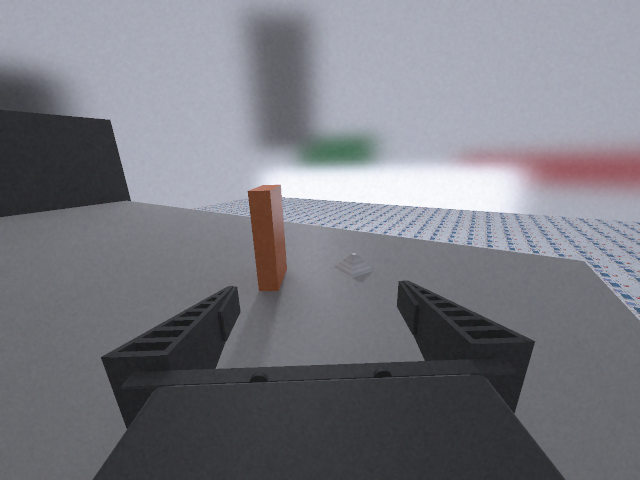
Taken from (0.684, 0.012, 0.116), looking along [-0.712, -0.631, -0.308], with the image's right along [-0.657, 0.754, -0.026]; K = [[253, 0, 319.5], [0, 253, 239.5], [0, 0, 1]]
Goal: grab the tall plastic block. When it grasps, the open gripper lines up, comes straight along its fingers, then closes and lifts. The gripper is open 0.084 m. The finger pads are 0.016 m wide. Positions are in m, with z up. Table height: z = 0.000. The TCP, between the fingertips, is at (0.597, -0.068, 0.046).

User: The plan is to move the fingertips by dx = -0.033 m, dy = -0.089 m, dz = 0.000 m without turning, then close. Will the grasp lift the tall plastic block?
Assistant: No.

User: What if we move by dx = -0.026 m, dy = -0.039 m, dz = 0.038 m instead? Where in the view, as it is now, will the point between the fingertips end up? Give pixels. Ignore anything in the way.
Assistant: (298, 209)

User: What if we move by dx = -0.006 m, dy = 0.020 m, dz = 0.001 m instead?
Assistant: (356, 302)

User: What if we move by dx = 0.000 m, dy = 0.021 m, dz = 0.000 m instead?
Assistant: (352, 310)

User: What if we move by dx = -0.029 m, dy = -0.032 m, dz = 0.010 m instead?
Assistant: (310, 250)

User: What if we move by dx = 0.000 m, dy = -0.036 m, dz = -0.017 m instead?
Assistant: (277, 302)

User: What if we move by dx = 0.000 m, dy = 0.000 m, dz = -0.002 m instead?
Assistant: (318, 300)

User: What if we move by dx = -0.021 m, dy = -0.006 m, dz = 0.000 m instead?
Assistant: (333, 279)
